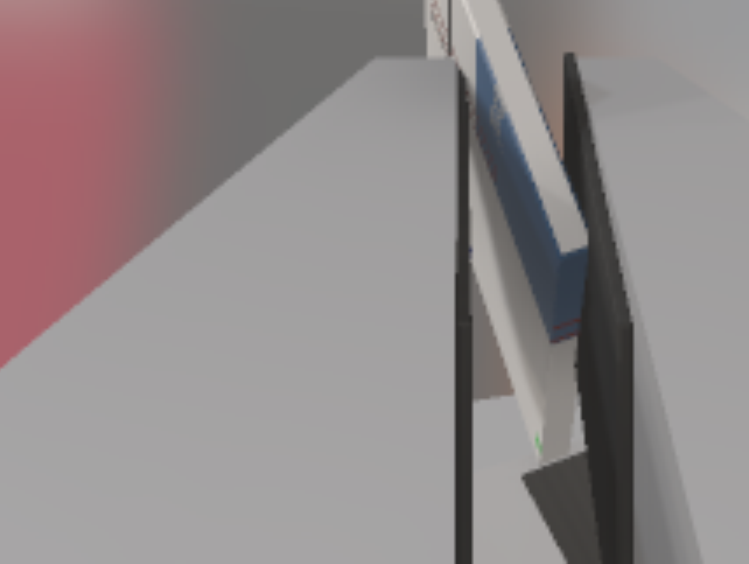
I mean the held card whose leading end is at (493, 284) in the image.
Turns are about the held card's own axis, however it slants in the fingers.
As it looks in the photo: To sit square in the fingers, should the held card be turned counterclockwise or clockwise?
Clockwise
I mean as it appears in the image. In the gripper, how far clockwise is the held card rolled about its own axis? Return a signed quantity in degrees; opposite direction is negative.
-18.5
